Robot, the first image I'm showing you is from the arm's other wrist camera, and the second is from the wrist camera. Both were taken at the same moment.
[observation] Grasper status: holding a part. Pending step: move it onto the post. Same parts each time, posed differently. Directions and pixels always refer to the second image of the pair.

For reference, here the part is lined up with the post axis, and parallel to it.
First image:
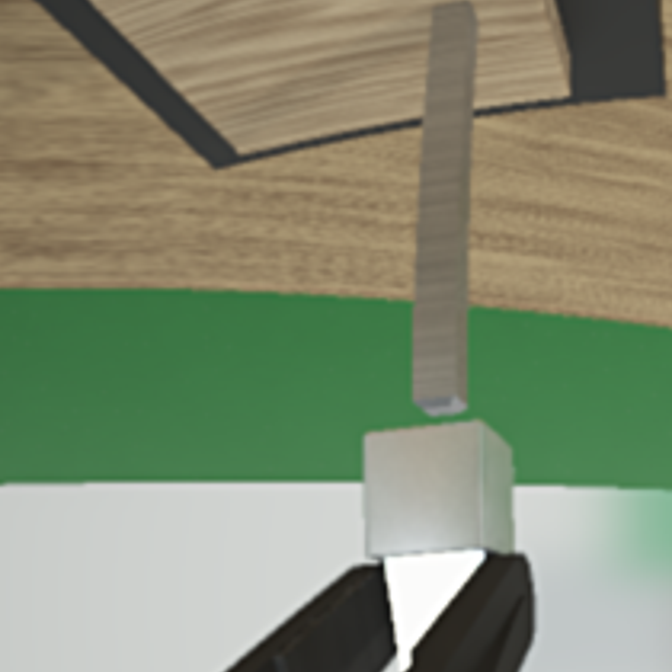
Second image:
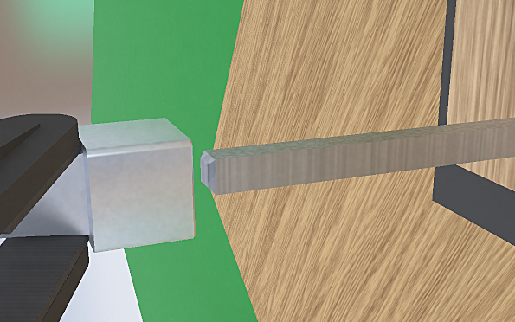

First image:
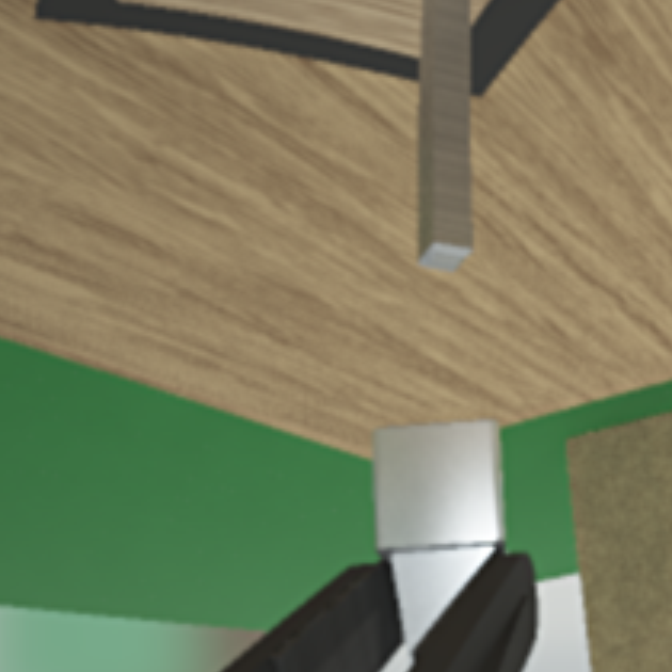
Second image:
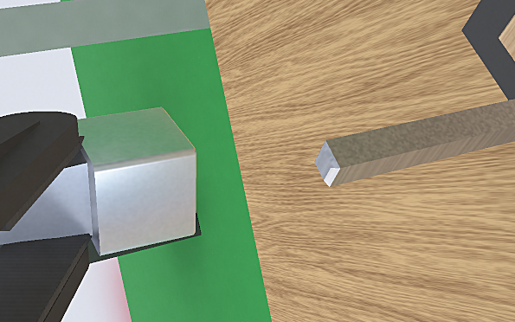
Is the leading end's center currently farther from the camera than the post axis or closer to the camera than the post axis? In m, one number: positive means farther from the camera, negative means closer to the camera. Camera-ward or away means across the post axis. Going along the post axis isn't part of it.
0.0031
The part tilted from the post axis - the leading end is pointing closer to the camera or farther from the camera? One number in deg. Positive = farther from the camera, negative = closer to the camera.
0

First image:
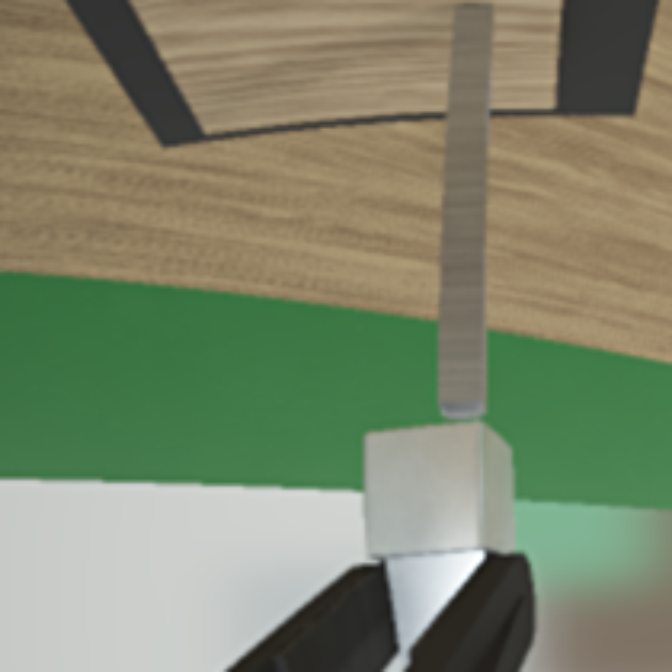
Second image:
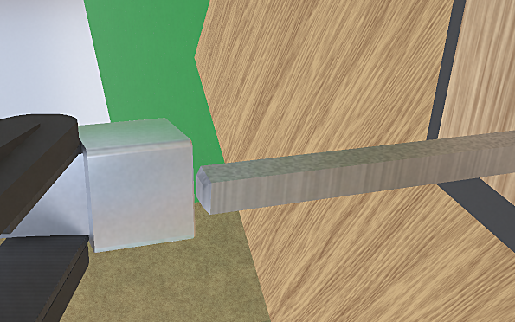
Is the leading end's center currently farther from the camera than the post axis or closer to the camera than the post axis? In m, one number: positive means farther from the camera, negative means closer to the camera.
-0.0012
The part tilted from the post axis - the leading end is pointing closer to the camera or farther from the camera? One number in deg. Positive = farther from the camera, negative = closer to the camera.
0

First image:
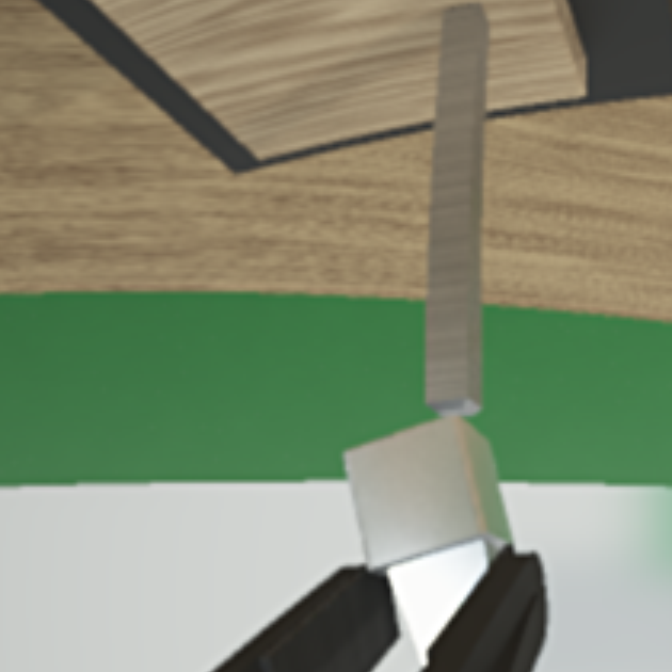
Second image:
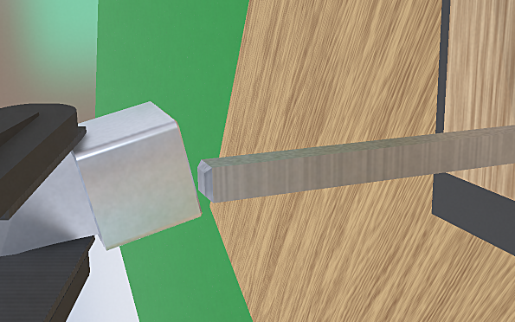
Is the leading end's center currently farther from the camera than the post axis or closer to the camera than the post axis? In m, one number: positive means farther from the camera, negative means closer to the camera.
-0.0018
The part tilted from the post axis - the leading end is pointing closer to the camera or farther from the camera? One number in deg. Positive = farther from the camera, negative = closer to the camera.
-3

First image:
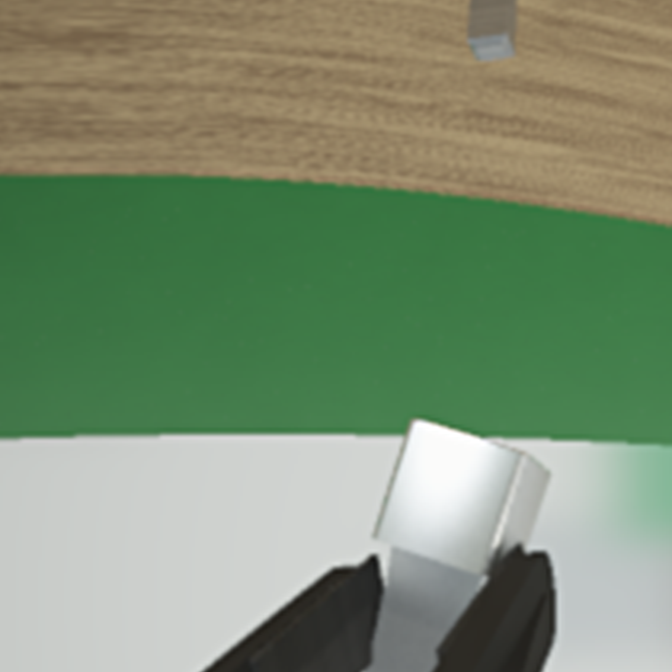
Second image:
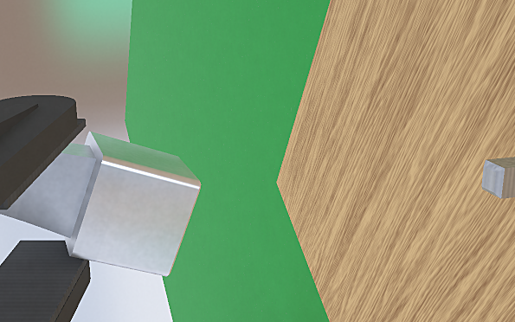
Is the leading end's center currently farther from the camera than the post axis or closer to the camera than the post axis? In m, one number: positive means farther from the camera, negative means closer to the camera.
0.0000
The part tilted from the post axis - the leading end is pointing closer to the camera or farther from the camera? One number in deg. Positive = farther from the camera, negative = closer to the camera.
8
